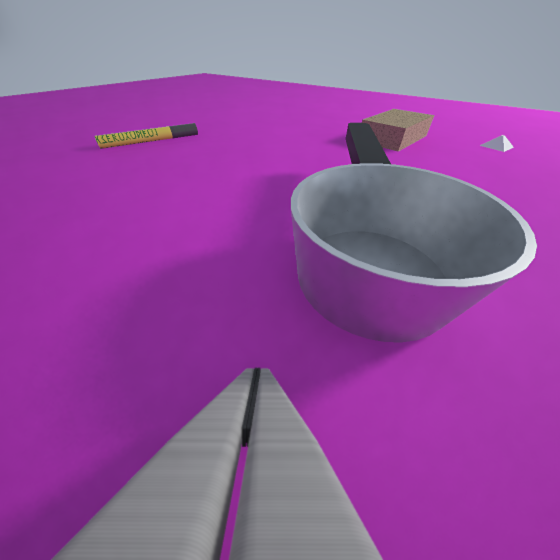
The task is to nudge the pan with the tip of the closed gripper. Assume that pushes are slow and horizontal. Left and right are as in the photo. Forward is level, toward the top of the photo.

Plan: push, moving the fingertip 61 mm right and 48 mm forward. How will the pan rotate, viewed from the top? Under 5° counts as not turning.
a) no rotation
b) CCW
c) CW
b

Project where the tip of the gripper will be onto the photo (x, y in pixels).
[368, 290]

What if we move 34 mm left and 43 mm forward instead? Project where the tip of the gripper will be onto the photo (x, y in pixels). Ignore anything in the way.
[202, 297]

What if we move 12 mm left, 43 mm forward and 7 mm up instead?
[240, 289]

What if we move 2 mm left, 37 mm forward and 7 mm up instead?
[258, 298]

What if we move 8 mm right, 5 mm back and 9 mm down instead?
[277, 392]
